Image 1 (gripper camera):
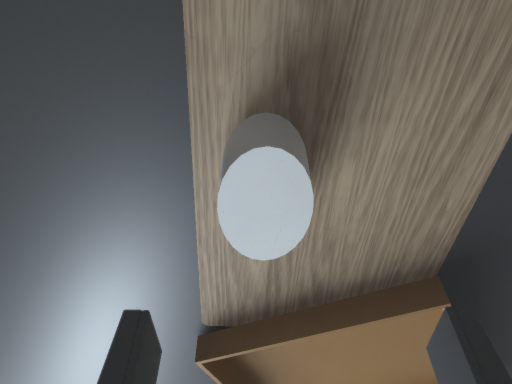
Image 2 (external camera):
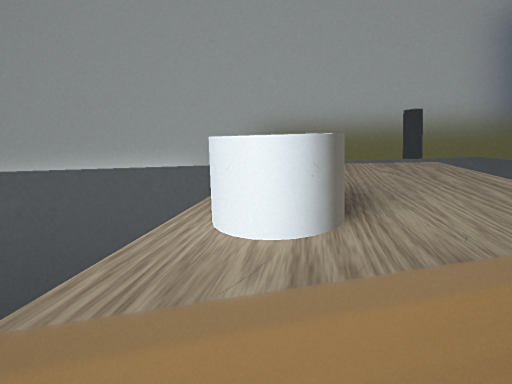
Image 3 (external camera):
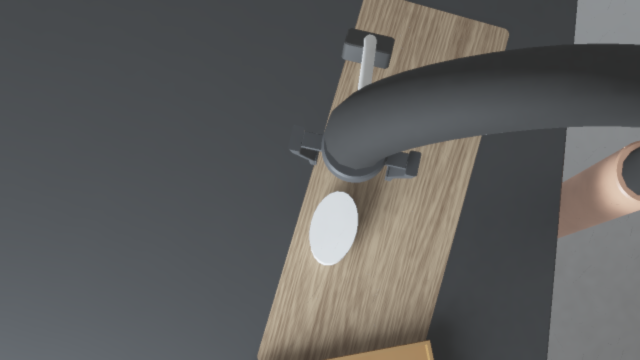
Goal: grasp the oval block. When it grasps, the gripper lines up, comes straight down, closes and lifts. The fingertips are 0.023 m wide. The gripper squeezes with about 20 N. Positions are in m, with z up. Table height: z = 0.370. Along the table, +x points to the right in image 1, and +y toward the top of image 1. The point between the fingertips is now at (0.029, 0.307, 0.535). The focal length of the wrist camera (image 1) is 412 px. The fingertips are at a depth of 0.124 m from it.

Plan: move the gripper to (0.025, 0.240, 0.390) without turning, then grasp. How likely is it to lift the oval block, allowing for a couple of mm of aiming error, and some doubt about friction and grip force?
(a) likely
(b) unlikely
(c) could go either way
a
